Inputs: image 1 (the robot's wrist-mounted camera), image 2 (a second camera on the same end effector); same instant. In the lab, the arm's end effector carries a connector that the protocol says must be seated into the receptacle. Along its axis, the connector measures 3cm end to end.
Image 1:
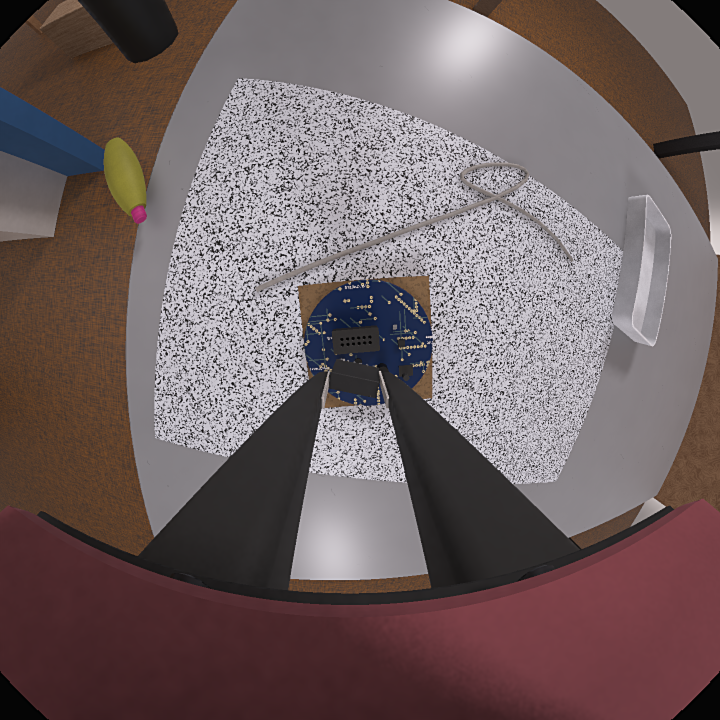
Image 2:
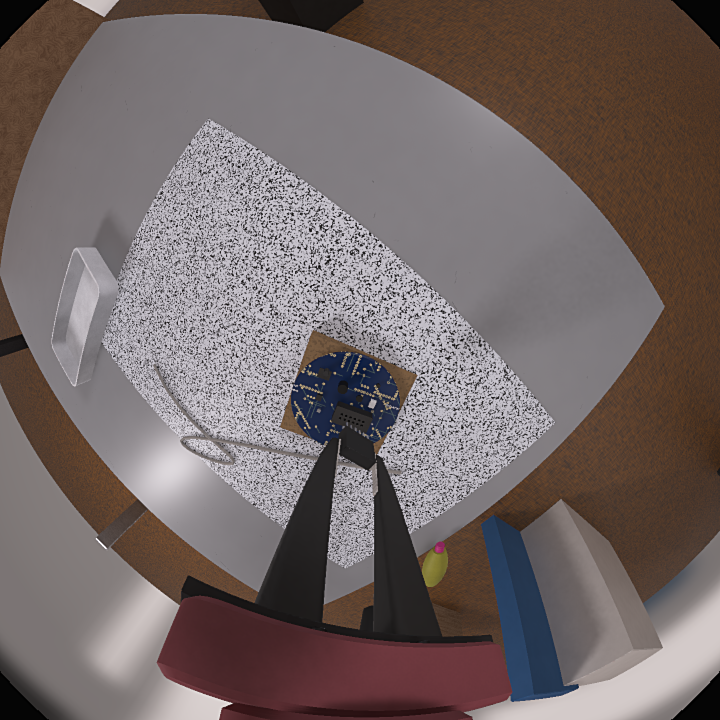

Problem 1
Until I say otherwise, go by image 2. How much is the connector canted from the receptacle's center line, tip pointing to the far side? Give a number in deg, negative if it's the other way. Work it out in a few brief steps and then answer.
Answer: Tip at (355, 431)
20 mm back along its center line: (356, 449)
If it were straight, that would be at (355, 448)
The difference has a component of 0.4 px to the far side
At about 1.31 px/mm, that's 0.4 / 1.31 = 0.3 mm
Its tail end leans asin(0.3 / 20) = 1° that way, so its tip points to the near side
Final answer: -1
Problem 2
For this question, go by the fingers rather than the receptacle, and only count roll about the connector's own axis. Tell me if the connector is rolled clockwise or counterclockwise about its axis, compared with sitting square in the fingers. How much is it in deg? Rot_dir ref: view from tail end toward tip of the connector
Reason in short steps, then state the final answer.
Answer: Across its tip, its midline runs from (345, 424) to (365, 437)
Square in the fingers, that would run from (343, 426) to (367, 435)
So it's rolled about 11° clockwise
Final answer: 11 deg clockwise
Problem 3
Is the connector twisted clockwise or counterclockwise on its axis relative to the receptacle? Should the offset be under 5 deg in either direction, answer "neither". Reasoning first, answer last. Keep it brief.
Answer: Across its tip, its midline runs from (345, 424) to (365, 437)
Matched to the receptacle, that would run from (343, 427) to (367, 435)
So it's rolled about 17° clockwise
Final answer: clockwise
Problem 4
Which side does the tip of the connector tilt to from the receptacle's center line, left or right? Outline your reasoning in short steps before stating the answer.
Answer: Tip at (355, 431)
20 mm back along its center line: (356, 449)
If it were straight, that would be at (355, 448)
The difference has a component of 2.0 px right
At about 1.64 px/mm, that's 2.0 / 1.64 = 1.2 mm
Its tail end leans asin(1.2 / 20) = 3° that way, so its tip points left
Final answer: left
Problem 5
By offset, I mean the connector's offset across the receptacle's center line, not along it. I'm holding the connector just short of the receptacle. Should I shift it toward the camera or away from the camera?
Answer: I should shift it away from the camera.
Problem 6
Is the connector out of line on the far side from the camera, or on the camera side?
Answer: On the camera side, 7.7 mm.
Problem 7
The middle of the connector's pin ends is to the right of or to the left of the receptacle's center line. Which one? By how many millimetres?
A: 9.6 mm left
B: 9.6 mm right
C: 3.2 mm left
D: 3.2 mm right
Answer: D
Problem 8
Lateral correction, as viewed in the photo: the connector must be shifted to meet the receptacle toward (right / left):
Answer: Left
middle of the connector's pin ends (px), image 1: (356, 366)
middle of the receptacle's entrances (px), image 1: (356, 341)
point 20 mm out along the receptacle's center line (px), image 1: (356, 347)
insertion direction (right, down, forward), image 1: [-0.03, -0.25, 0.97]
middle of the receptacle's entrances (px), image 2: (351, 420)
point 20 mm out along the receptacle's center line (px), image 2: (350, 434)
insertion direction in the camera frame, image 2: [0.01, -0.32, 0.95]
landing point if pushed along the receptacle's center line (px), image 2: (356, 411)
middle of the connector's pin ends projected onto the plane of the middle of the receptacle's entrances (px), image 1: (356, 354)
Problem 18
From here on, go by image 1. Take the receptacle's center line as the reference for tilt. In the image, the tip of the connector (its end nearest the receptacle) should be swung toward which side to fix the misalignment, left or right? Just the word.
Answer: left
